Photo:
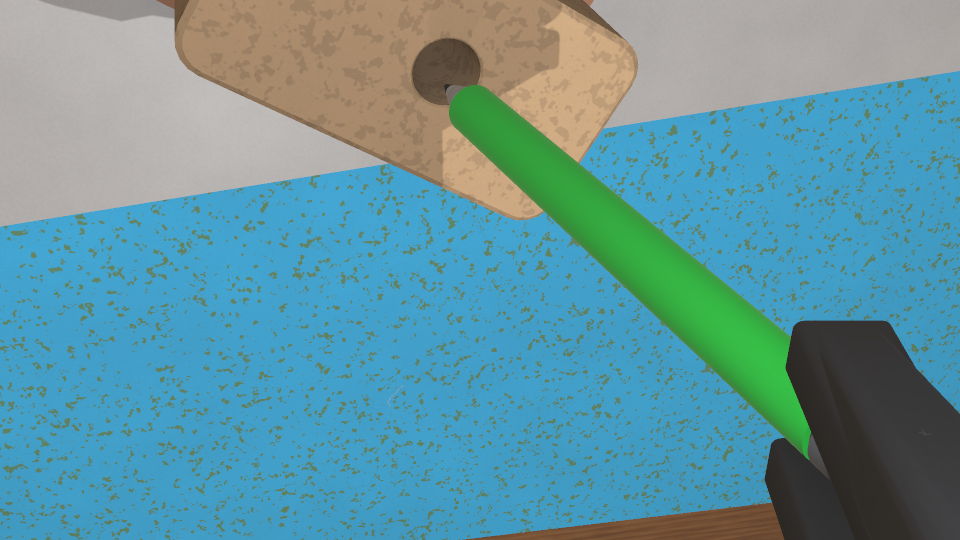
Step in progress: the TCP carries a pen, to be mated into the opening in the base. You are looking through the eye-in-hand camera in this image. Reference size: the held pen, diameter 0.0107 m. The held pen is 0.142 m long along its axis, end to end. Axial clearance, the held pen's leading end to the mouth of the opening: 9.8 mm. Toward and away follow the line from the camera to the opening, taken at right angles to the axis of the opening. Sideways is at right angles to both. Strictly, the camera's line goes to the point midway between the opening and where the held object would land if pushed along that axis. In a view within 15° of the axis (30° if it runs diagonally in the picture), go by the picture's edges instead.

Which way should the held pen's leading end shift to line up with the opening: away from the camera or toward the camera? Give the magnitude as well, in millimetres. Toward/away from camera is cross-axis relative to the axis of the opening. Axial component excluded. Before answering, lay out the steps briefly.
Leading end at (446, 86), opening at (447, 73)
Gap along the axis ≈ 9.8 mm
Pushed straight in, it lands at (437, 70)
Its miss has a component of 7.3 px toward the camera
Scale that way ≈ 4.06 px/mm
Offset = 7.3 / 4.06 = 1.8 mm
Answer: 1.8 mm away
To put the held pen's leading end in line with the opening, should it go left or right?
Right
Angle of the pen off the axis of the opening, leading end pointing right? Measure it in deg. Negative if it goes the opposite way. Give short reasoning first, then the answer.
Leading end at (446, 86)
50 mm back along its center line: (551, 178)
If it were straight, that would be at (504, 187)
The difference has a component of 44.9 px right
At about 5.49 px/mm, that's 44.9 / 5.49 = 8.2 mm
Its rear end leans asin(8.2 / 50) = 9° that way, so its leading end points left
Answer: -9
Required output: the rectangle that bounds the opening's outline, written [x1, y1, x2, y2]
[412, 39, 480, 105]
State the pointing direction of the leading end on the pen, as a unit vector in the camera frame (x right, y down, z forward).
[-0.41, -0.47, 0.78]
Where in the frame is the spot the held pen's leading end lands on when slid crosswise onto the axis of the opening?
(456, 88)
